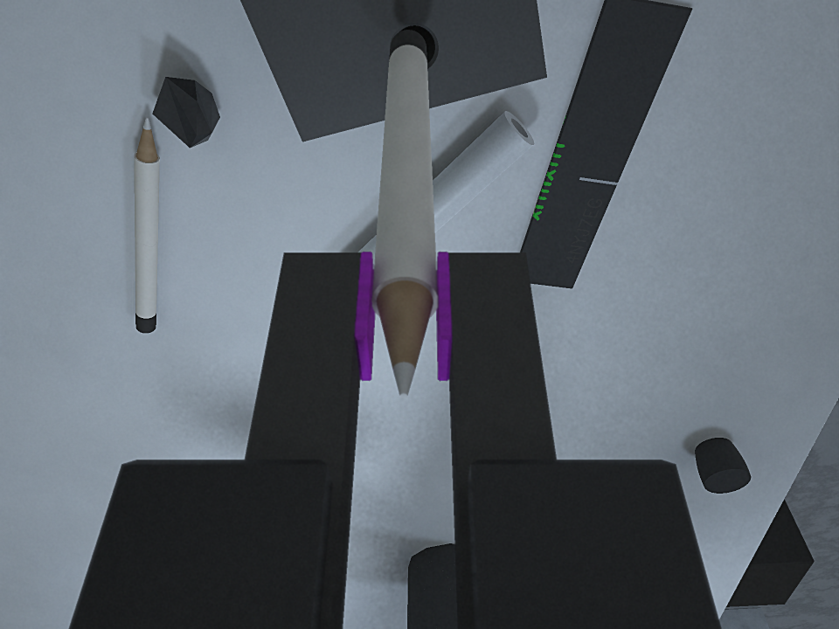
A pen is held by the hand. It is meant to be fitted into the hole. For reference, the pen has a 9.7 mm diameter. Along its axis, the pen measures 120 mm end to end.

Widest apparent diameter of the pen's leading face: 29 px
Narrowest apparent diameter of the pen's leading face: 28 px

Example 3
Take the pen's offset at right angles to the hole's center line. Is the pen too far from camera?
No

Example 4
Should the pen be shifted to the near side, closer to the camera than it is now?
No
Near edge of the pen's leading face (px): (408, 32)
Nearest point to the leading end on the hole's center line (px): (414, 58)
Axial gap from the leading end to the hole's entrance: 7.2 mm
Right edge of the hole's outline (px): (435, 49)
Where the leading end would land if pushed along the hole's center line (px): (408, 37)
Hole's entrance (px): (414, 48)
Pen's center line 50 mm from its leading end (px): (407, 135)
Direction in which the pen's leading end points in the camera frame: [-0.01, -0.68, 0.73]

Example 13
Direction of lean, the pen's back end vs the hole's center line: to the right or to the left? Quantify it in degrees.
0°
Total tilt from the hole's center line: 0°
